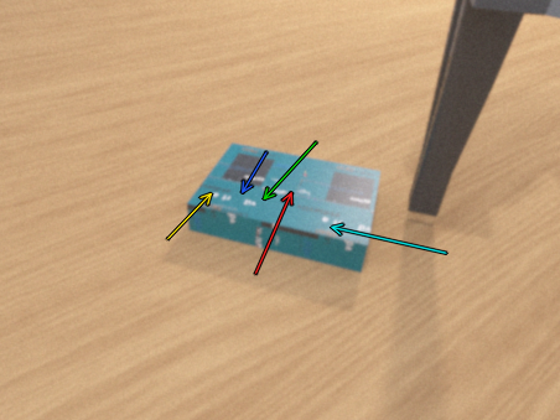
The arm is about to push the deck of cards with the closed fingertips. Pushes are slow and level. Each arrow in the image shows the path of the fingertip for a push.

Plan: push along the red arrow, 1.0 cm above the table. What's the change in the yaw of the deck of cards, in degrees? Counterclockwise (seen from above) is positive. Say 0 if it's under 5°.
0
